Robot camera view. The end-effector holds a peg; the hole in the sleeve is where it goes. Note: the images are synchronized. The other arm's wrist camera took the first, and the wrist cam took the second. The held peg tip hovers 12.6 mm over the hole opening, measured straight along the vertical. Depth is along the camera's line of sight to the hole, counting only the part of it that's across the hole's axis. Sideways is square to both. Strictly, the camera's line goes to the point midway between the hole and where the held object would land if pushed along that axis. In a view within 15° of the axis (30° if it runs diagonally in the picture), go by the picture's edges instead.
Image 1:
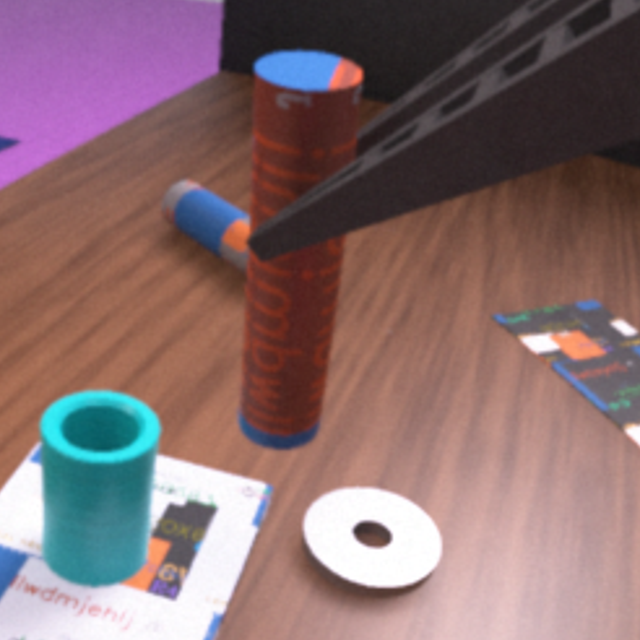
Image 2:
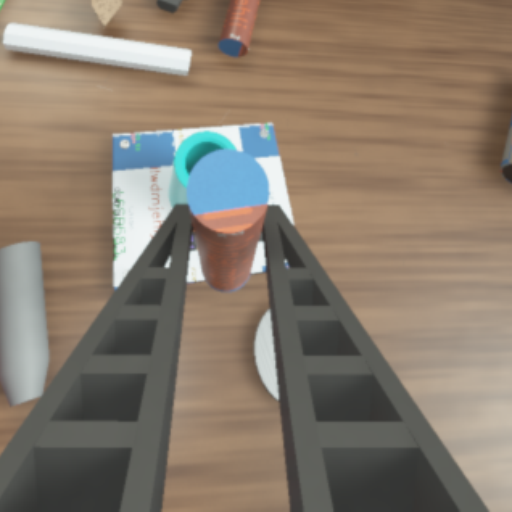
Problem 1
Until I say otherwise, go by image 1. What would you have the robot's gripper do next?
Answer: Tilt the peg's top 4 degrees right and 8 degrees farther from the camera, pivoting on its tip. Shift the peg 36.6 mm left and 9.3 mm farther from the camera. Then push it straight in.
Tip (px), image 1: (279, 420)
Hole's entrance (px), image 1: (100, 424)
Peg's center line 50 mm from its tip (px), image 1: (300, 197)
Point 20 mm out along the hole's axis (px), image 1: (103, 345)
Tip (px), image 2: (226, 263)
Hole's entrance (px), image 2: (207, 161)
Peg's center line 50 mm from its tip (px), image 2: (227, 219)
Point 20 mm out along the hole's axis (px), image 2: (214, 141)
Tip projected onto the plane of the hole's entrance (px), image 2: (220, 270)
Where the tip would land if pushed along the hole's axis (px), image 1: (269, 469)
